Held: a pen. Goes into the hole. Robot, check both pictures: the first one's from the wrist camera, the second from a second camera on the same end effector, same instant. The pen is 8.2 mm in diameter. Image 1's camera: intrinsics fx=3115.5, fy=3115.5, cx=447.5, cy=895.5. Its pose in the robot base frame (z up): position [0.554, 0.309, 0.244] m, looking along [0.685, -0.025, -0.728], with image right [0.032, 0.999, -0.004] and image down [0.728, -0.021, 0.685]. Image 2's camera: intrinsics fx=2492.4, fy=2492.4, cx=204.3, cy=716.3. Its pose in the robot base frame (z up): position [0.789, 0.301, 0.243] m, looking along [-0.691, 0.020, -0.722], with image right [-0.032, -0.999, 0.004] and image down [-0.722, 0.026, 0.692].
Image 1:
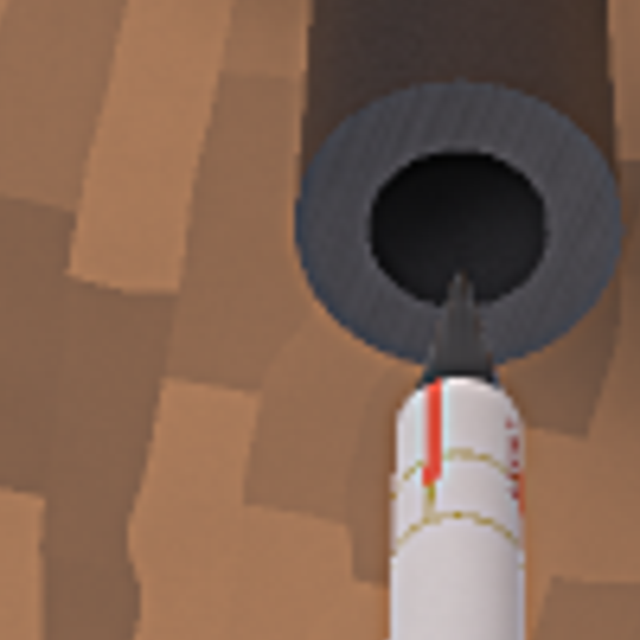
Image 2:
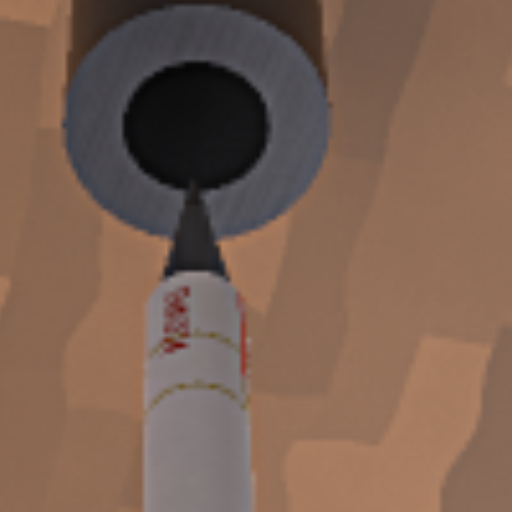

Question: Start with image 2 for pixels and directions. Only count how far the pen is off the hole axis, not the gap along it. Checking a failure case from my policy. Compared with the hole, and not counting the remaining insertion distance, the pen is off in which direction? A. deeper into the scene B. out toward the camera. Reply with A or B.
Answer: A

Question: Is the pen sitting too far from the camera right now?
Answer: Yes

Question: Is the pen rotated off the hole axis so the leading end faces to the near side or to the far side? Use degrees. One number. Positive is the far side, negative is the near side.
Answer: -0.4

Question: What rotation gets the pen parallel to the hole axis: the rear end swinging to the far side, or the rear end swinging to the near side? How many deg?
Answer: 0.4 degrees to the near side
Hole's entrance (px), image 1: (458, 230)
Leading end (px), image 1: (461, 276)
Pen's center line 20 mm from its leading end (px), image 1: (459, 438)
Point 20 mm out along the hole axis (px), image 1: (457, 386)
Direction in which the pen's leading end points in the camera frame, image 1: [0.01, -0.68, 0.73]
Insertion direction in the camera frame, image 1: [0.00, -0.69, 0.73]
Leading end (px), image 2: (194, 185)
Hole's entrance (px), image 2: (196, 127)
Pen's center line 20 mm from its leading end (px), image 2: (195, 319)
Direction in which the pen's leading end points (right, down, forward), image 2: [-0.01, -0.70, 0.72]
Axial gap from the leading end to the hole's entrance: 7.8 mm
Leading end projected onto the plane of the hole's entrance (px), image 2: (194, 138)
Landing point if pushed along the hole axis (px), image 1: (461, 217)
